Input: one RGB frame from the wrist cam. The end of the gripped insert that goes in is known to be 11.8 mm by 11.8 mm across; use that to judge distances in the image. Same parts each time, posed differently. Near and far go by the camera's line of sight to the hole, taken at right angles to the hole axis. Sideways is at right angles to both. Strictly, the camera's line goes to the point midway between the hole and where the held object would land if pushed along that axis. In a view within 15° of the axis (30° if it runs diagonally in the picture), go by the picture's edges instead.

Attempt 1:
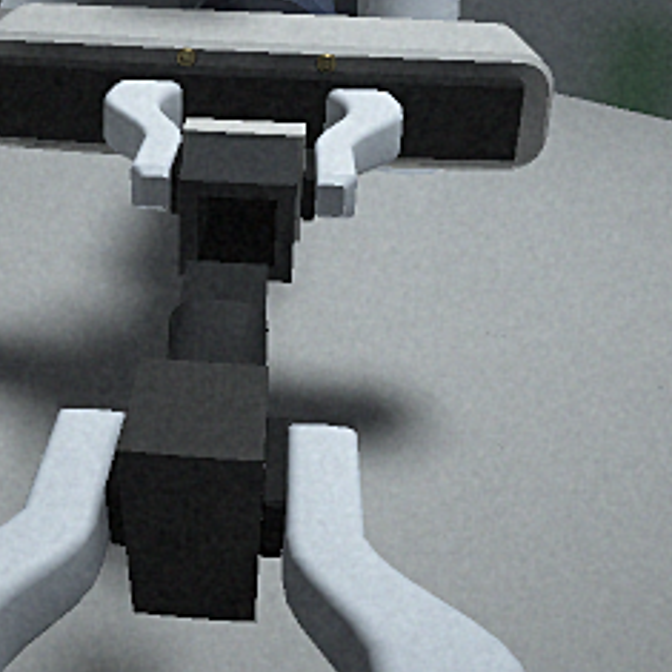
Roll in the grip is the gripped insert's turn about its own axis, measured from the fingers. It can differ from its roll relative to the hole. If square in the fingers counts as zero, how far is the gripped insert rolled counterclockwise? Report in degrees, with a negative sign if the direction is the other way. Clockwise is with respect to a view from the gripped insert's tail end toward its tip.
0

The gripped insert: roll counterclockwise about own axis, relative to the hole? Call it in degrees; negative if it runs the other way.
0

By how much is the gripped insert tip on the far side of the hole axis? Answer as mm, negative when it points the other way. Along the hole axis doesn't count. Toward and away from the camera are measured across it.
0.0

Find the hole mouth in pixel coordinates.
(236, 232)

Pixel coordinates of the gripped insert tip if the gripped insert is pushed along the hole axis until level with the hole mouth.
(236, 232)

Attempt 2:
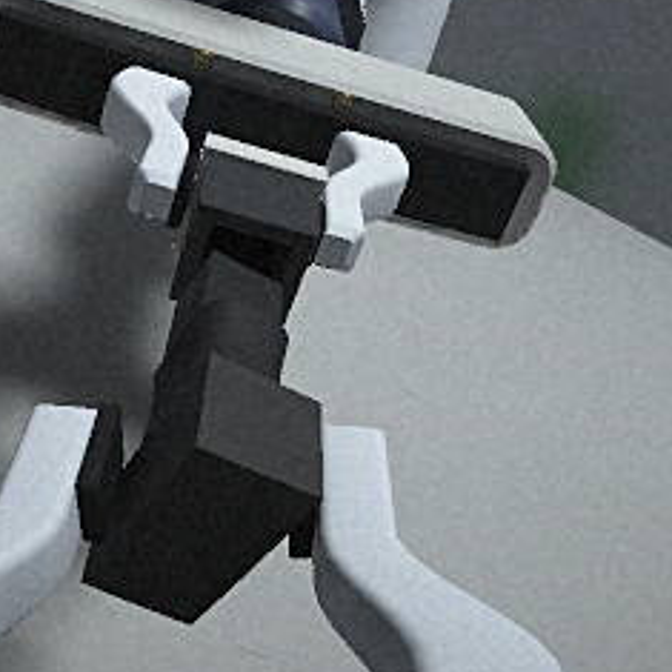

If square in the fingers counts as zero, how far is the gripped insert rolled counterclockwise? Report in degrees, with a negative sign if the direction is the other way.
-28

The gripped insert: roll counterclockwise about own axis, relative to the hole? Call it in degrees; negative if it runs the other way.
-13

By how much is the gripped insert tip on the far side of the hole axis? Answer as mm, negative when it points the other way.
-1.6

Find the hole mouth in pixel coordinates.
(242, 269)

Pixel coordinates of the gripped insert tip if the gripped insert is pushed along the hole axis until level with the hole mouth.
(233, 260)

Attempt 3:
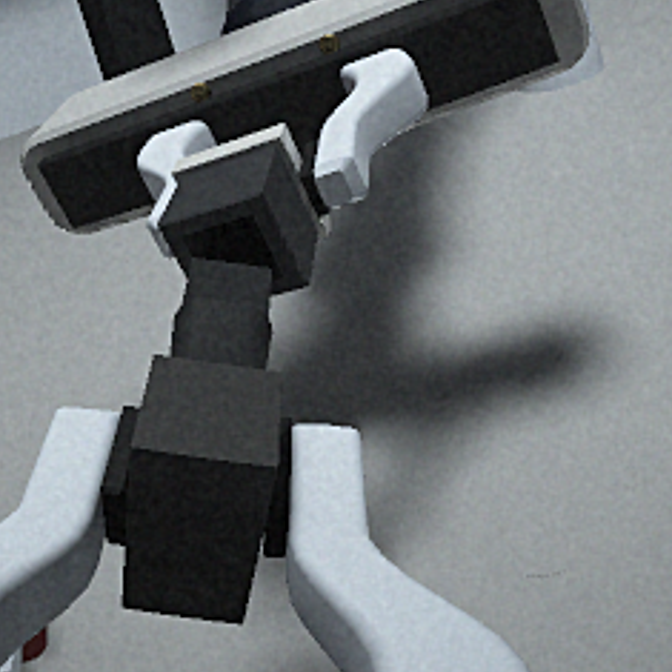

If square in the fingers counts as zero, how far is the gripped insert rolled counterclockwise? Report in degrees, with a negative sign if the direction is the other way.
-6

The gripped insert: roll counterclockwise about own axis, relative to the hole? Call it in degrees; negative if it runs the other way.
-31

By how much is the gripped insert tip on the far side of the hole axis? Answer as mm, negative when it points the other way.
-4.5

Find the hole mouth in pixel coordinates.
(232, 257)

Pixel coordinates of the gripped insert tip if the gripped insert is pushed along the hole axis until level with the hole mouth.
(245, 238)

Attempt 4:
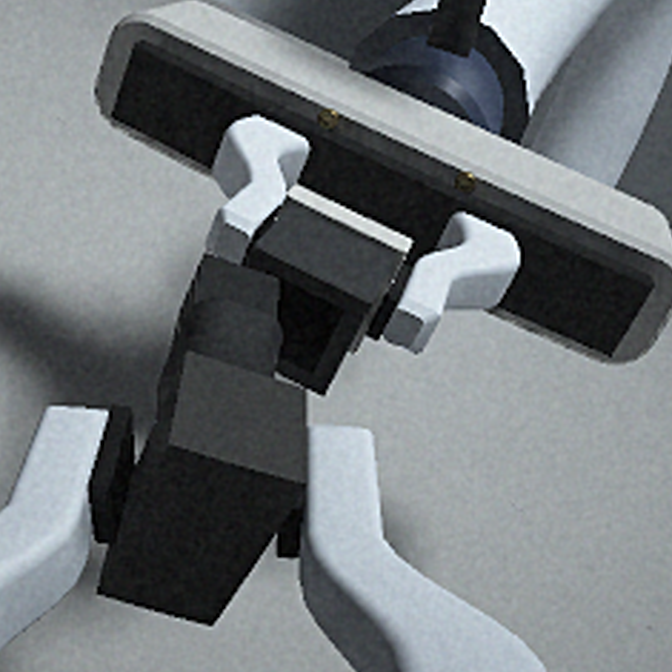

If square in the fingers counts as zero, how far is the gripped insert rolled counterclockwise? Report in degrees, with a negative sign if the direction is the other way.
-19

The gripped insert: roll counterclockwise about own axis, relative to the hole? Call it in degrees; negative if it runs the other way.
-1

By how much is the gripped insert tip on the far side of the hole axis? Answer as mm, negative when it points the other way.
-0.4

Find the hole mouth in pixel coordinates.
(289, 323)

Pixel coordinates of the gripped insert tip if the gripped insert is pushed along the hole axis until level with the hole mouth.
(238, 282)

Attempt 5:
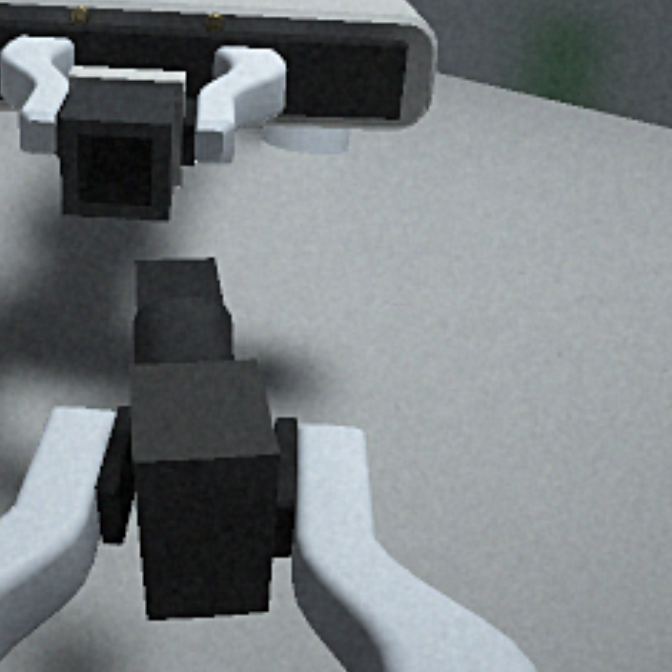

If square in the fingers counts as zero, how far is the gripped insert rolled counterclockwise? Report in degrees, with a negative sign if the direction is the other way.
0

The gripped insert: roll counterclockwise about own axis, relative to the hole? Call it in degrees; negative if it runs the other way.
2

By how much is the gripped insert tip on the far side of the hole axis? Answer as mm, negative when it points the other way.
4.1

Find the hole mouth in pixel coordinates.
(114, 171)

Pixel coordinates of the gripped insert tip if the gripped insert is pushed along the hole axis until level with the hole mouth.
(182, 203)

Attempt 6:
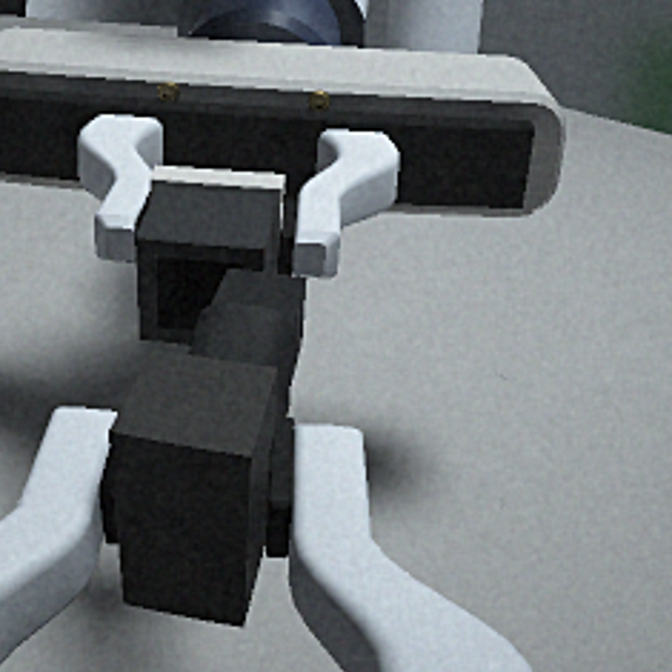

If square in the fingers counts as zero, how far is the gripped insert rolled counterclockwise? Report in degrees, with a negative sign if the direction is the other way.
0

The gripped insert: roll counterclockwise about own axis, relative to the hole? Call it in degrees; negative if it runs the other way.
0

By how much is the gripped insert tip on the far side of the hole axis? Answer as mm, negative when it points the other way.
-3.0

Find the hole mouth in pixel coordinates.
(199, 297)

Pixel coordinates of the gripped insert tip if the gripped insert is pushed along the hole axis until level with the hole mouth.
(267, 294)

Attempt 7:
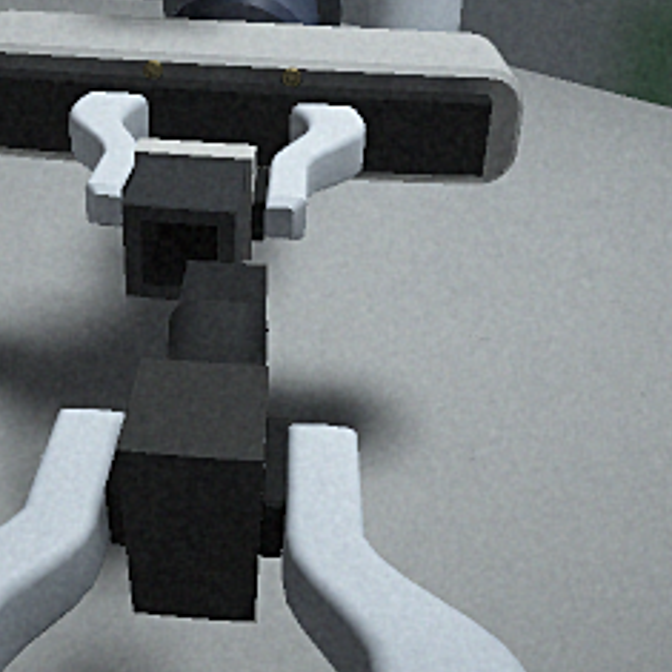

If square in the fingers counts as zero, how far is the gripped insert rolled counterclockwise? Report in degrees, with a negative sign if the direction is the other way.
0

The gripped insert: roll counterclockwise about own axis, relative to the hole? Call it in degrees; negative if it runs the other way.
0

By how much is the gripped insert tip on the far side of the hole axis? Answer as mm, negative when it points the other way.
-7.7

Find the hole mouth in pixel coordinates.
(179, 256)

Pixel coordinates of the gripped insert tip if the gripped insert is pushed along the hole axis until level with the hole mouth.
(238, 231)

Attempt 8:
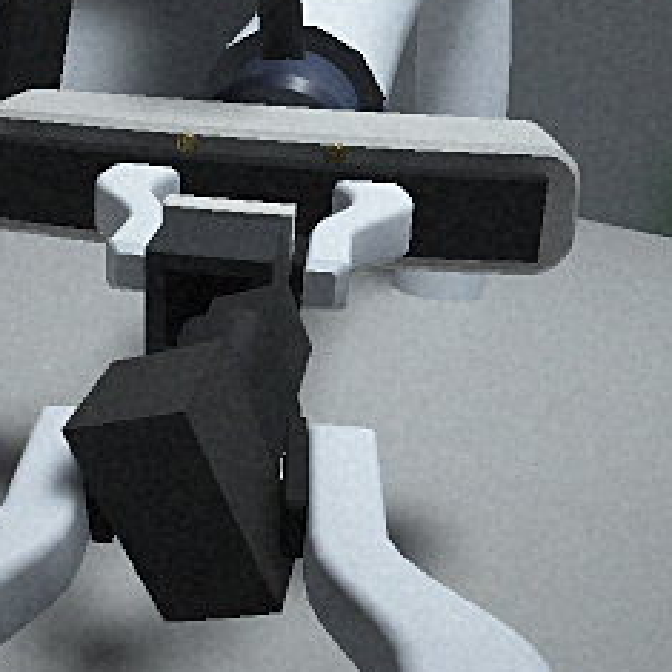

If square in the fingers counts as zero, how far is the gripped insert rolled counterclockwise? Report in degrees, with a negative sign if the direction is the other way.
22

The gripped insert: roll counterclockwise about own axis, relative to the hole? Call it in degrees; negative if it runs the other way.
22

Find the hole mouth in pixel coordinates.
(206, 313)

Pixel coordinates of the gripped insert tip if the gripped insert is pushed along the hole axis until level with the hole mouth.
(265, 317)
